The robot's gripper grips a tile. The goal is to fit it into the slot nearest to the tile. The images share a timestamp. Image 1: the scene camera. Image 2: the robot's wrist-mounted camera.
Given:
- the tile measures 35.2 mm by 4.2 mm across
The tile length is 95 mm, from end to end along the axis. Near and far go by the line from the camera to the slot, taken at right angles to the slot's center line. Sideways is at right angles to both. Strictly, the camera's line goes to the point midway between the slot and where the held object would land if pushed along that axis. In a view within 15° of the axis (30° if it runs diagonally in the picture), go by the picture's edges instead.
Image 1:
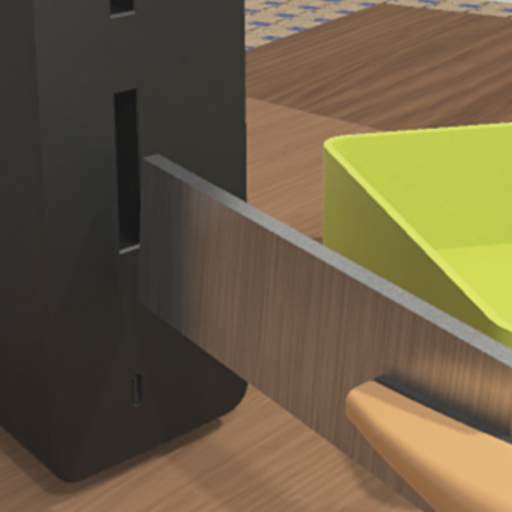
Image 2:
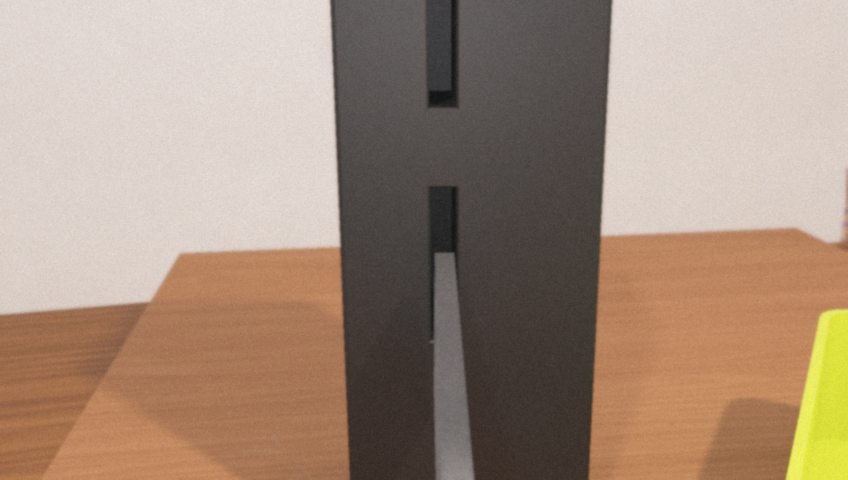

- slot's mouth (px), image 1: [129, 171]
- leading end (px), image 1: [147, 228]
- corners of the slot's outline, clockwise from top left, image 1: [115, 95], [137, 89], [142, 244], [121, 251]
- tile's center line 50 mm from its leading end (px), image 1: [306, 331]
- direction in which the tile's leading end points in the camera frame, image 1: [-0.56, -0.26, 0.78]
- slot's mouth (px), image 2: [443, 266]
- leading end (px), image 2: [443, 323]
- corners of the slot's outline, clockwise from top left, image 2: [429, 188], [456, 188], [456, 340], [431, 341]
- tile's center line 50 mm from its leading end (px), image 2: [450, 457]
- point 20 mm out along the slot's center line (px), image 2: [445, 296]
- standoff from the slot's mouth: 6.3 mm
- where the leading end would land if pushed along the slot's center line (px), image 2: [443, 313]
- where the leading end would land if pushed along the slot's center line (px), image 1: [130, 219]
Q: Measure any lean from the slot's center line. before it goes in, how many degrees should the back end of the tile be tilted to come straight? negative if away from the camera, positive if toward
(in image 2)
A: +5°
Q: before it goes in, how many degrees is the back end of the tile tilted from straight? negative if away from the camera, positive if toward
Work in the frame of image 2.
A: -5°
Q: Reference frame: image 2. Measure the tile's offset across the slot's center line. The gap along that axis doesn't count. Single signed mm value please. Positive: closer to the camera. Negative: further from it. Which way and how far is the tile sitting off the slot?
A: -11.6
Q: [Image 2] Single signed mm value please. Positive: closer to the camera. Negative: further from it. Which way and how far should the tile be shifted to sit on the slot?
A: 11.6
